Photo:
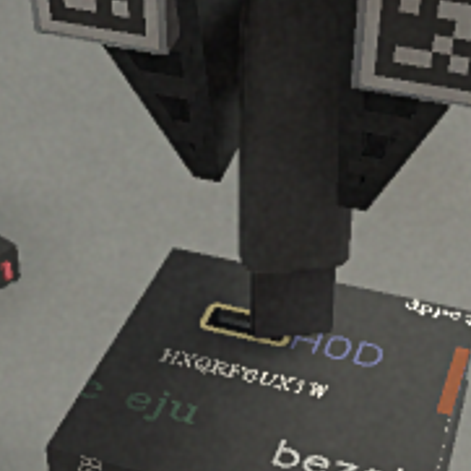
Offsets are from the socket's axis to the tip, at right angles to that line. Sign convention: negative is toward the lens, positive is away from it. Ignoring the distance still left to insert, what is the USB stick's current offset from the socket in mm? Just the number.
-6.9
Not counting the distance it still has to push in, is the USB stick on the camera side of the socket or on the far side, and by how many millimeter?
On the camera side, 6.9 mm.
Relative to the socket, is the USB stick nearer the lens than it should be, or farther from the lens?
Nearer
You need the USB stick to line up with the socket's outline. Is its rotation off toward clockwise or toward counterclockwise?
It's off toward counterclockwise.
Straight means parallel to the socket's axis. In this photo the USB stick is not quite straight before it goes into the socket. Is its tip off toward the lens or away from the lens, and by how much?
Toward the lens, 9°
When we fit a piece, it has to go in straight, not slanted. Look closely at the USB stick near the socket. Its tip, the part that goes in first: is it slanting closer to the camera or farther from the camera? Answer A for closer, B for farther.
A
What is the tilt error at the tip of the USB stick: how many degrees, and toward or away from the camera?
9° toward the camera
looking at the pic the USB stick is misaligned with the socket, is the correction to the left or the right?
to the left
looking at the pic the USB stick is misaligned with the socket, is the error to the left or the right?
to the right
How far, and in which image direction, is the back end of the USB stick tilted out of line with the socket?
3° to the left
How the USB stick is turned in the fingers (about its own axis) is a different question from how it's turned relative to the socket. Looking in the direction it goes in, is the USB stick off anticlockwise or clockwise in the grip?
anticlockwise
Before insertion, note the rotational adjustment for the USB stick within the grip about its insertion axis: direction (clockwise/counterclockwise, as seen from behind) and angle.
Clockwise, 27°
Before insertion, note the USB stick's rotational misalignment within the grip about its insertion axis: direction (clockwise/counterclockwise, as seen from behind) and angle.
Counterclockwise, 27°
